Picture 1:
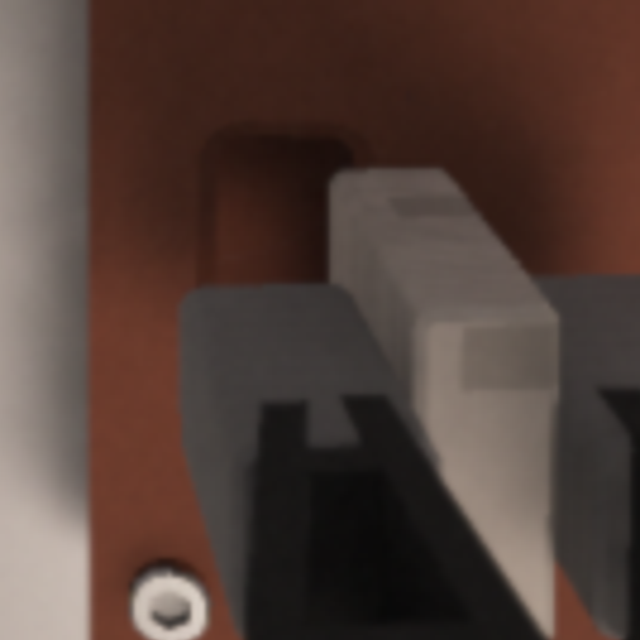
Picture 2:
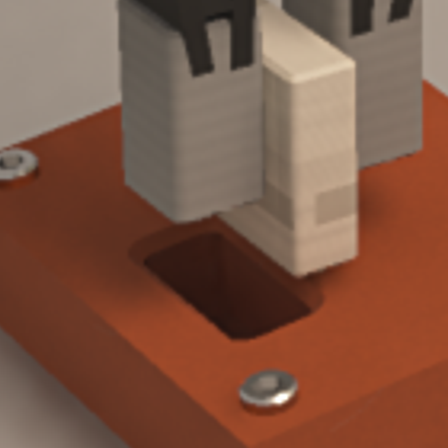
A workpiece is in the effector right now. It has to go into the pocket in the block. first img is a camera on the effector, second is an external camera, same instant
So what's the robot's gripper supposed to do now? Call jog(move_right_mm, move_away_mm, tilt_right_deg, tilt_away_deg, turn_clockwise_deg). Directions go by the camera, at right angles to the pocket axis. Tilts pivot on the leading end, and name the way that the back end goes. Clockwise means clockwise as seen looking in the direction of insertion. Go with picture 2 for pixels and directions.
jog(-5.6, -2.8, -6, -3, 1)
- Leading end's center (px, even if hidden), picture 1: (387, 314)
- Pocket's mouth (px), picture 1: (285, 296)
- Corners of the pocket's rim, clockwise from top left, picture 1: (218, 140), (357, 144), (350, 450), (215, 443)
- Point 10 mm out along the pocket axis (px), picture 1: (295, 362)
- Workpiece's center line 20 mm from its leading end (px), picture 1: (476, 467)
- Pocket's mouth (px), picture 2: (225, 275)
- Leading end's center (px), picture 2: (276, 230)
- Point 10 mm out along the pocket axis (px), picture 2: (211, 190)
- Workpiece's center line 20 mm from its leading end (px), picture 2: (272, 50)
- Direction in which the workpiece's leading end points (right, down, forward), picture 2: [-0.05, 0.89, 0.46]
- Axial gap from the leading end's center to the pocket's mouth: 3 mm
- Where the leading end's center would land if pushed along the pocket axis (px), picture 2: (279, 251)
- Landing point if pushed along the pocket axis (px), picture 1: (383, 298)
